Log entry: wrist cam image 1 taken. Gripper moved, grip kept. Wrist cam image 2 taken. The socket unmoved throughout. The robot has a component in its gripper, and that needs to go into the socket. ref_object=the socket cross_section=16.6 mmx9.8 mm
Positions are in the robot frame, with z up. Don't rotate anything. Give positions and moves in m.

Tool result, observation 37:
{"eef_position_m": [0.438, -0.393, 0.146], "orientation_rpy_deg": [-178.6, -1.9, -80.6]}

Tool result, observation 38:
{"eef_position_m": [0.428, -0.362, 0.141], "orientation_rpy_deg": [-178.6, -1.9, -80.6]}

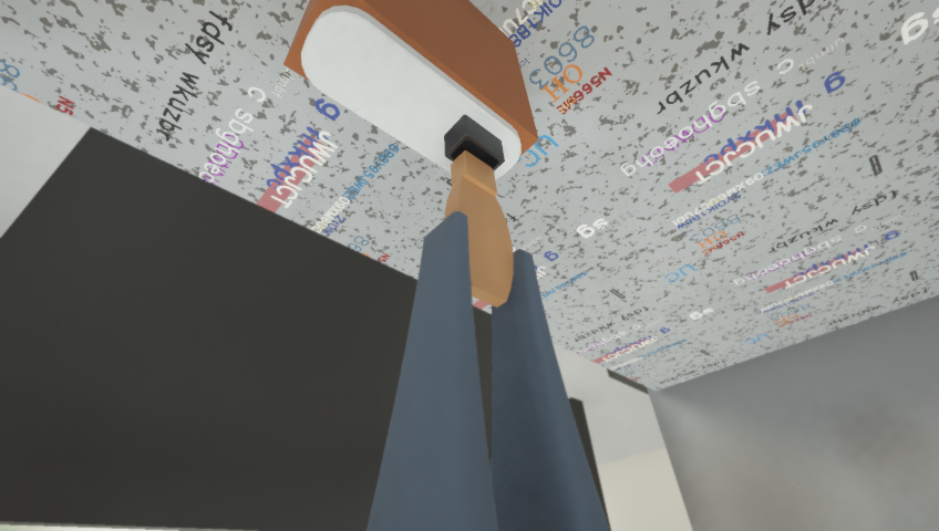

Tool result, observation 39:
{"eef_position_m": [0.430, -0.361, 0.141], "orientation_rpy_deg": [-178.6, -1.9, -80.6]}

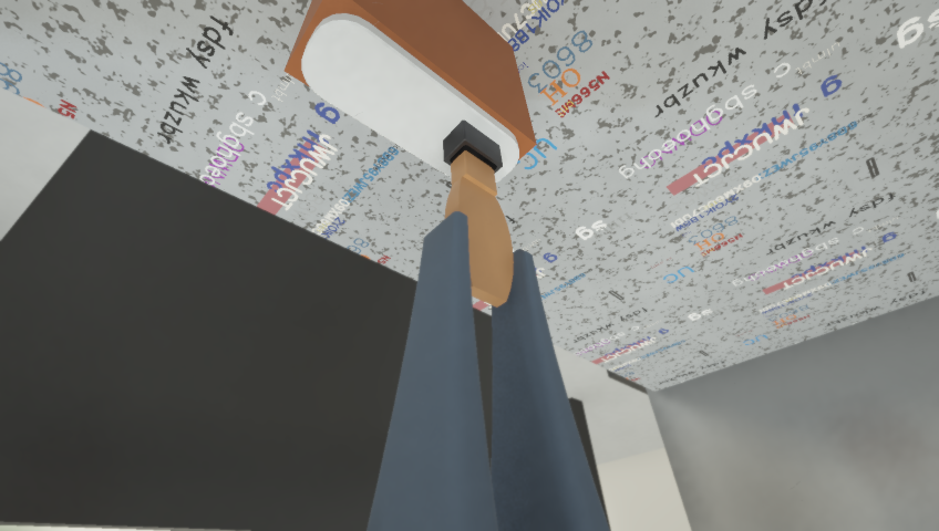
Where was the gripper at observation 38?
[0.428, -0.362, 0.141]
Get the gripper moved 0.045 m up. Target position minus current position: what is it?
[0.000, 0.000, 0.045]
